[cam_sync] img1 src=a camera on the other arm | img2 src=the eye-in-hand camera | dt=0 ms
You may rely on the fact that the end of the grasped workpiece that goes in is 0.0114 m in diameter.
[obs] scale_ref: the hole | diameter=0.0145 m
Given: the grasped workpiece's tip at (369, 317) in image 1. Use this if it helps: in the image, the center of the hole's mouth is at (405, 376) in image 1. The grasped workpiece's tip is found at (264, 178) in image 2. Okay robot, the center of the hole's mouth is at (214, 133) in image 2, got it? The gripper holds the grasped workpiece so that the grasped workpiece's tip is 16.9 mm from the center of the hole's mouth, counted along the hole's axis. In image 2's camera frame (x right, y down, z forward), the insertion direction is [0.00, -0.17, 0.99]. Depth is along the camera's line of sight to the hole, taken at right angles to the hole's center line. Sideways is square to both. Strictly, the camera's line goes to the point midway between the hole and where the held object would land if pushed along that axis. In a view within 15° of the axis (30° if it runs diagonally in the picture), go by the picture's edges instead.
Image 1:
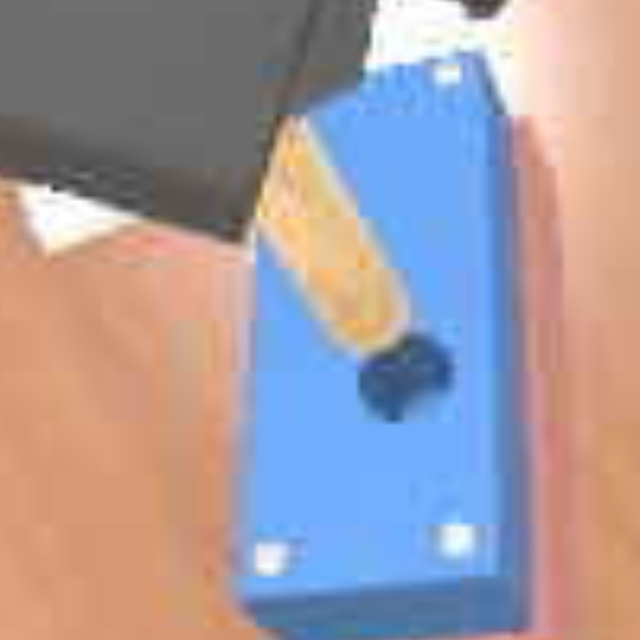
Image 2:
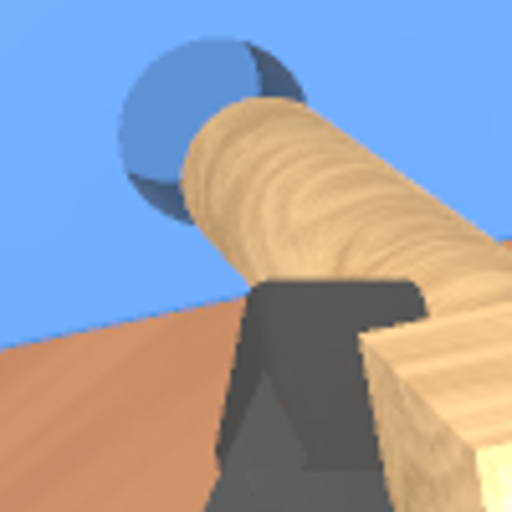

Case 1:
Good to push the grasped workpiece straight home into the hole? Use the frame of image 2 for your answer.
Yes. It's lined up and straight, so push it straight in.
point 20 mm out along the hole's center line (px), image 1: (362, 305)
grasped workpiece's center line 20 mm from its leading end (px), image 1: (319, 236)
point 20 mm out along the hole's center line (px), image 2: (274, 186)
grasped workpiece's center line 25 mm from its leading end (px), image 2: (357, 261)
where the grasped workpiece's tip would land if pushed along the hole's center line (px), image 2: (215, 133)
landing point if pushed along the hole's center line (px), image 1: (405, 376)
